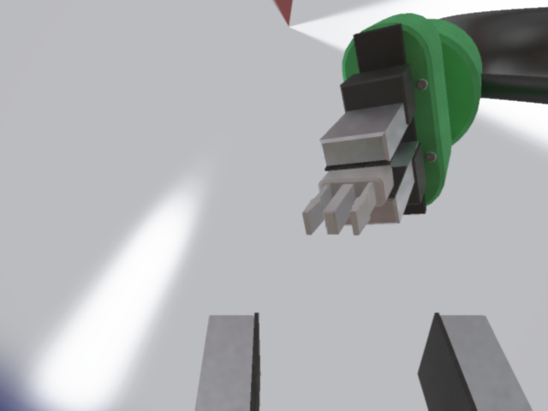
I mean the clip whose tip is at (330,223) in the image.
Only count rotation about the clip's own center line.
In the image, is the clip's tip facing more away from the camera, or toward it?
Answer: toward

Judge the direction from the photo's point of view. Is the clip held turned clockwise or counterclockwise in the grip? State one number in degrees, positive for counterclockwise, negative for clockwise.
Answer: -2
